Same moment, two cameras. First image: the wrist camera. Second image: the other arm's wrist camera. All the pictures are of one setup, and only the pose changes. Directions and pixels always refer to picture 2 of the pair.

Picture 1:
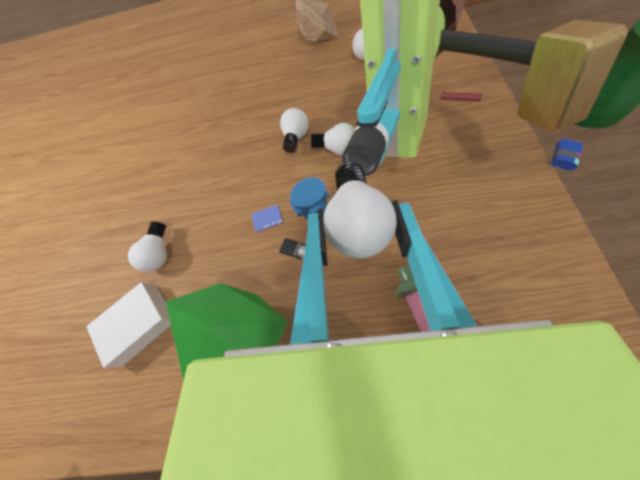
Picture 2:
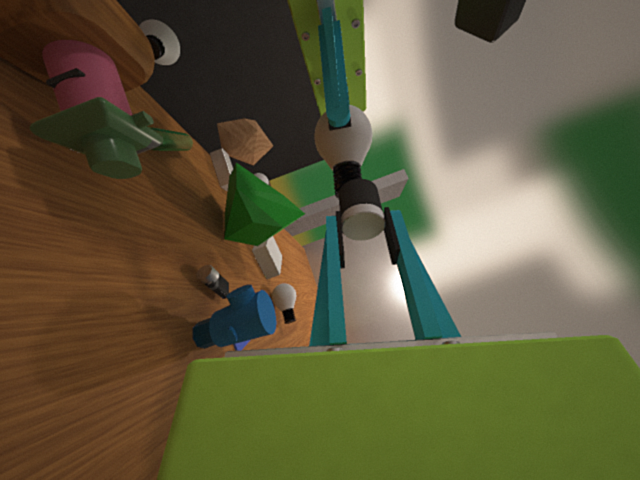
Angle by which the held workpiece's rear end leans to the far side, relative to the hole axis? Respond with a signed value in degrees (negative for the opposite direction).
-25

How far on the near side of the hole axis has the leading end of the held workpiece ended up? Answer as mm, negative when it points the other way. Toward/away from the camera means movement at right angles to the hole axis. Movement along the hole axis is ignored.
-4.6
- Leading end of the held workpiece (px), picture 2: [349, 194]
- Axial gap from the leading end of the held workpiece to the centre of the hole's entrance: 6.0 mm

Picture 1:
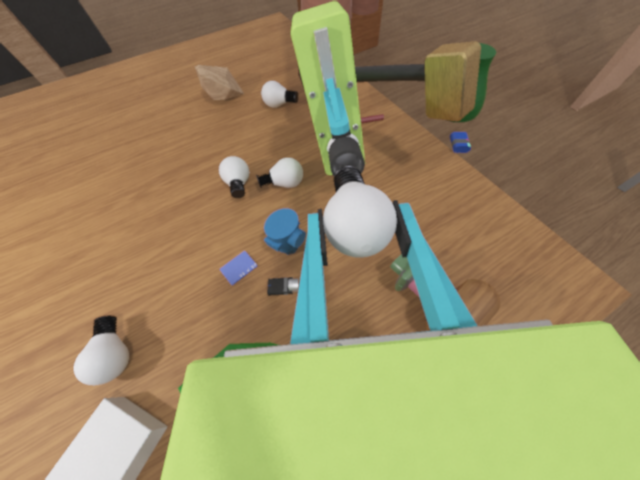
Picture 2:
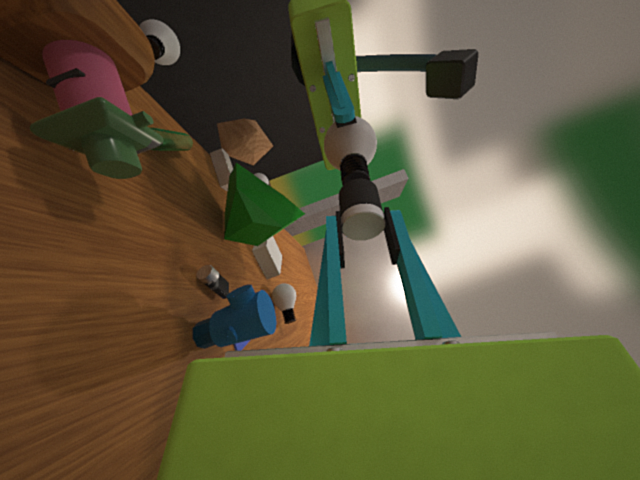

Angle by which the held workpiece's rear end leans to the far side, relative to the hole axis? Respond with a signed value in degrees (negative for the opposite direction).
-2

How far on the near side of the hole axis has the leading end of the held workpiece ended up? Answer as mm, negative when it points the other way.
-1.6
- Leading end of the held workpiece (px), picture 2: [356, 183]
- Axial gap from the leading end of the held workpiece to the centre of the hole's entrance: 11.6 mm

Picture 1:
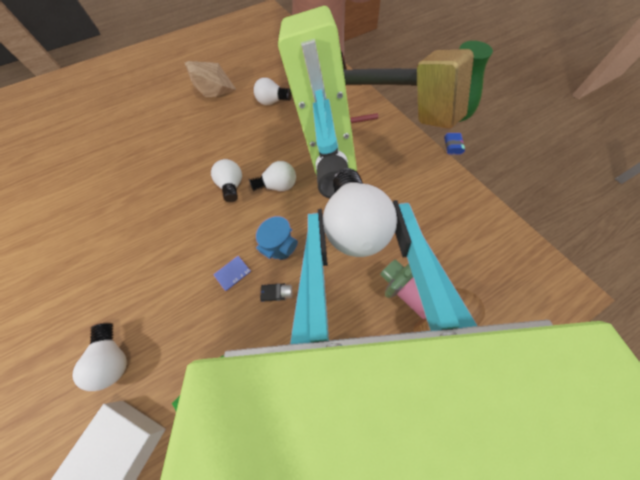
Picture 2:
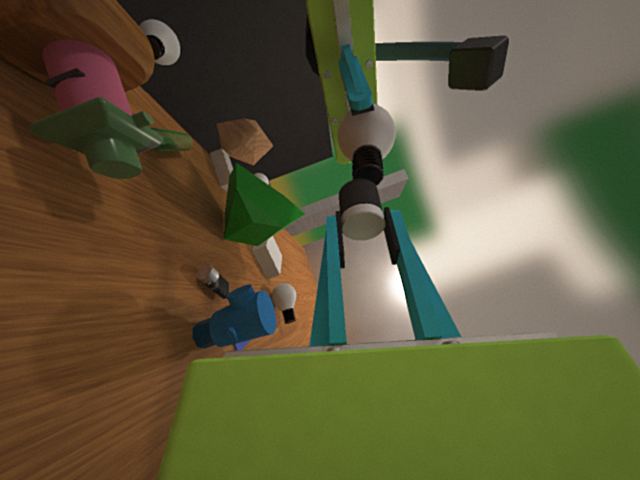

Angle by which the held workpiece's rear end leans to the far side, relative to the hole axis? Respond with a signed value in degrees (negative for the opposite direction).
-2

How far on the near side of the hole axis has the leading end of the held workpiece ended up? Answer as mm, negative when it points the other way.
6.5
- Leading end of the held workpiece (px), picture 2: [367, 177]
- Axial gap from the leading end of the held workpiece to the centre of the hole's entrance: 4.0 mm

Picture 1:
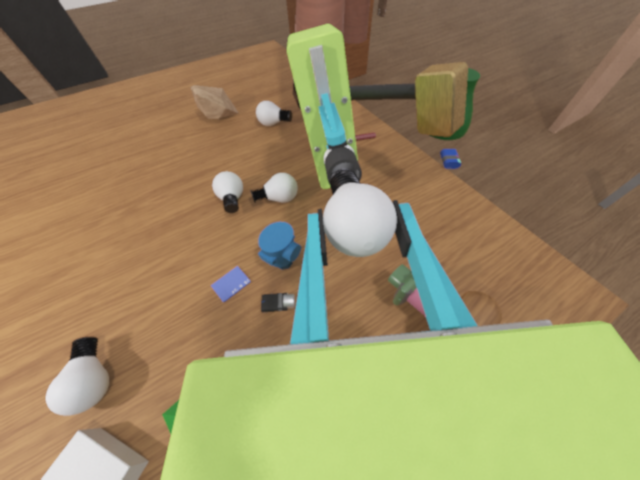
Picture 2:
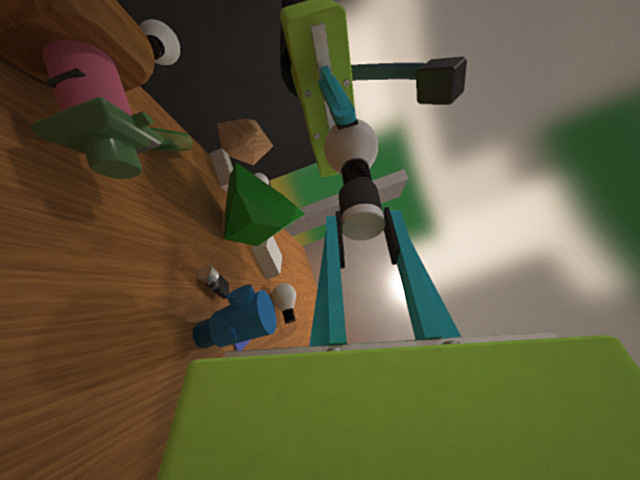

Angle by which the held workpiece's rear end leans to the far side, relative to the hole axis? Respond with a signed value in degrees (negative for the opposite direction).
-4

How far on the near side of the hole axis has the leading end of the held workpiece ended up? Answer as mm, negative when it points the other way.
-1.9
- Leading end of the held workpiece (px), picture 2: [358, 189]
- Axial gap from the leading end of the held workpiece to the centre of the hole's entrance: 6.5 mm

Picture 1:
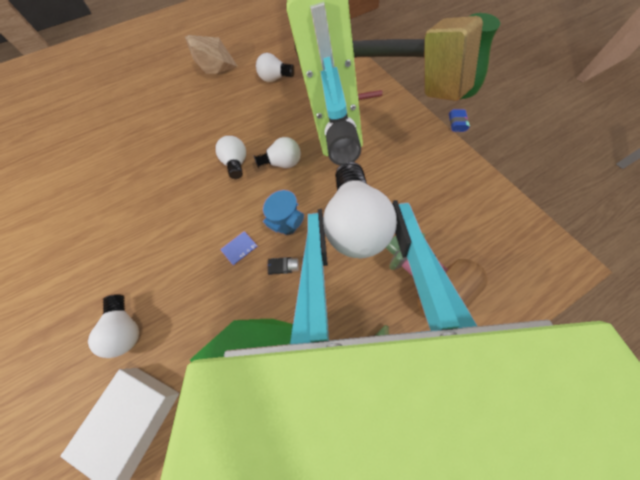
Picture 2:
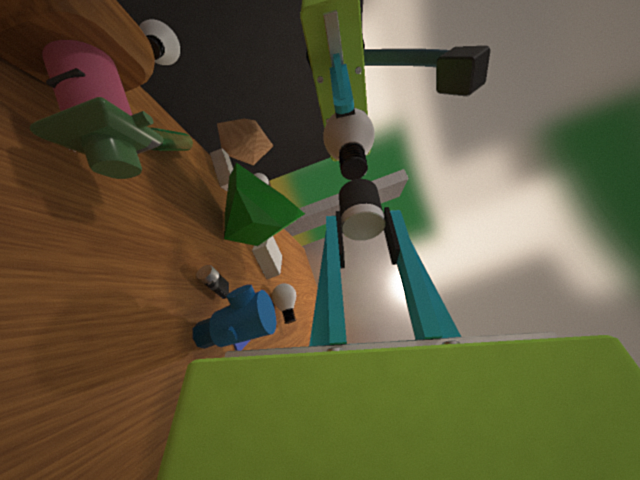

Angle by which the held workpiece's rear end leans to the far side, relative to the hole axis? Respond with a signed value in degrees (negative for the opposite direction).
0

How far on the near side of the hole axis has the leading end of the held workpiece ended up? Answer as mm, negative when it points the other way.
0.0
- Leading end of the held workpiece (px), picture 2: [354, 169]
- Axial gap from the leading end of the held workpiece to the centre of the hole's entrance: 21.9 mm

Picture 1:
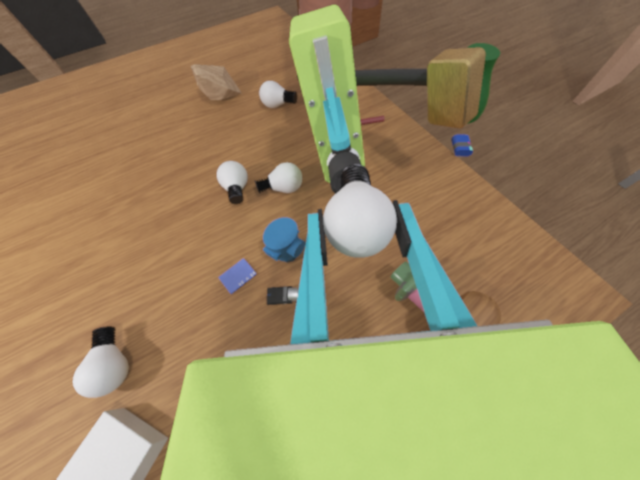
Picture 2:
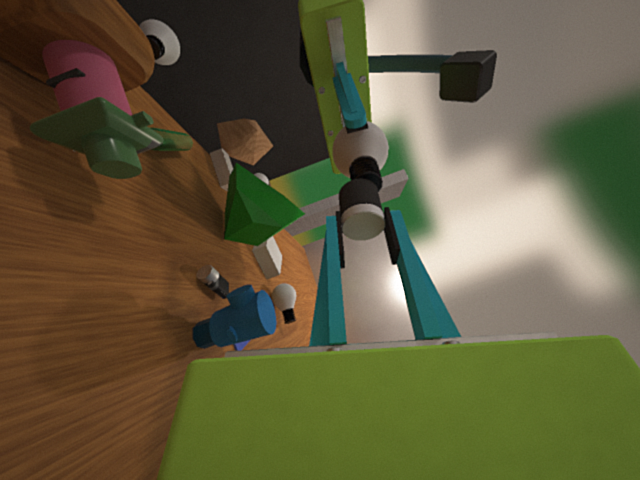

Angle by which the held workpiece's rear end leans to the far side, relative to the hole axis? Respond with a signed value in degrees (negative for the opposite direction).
5

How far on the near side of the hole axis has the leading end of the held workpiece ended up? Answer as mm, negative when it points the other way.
3.8
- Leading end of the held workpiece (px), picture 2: [367, 186]
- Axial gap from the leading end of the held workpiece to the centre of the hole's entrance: 0.8 mm
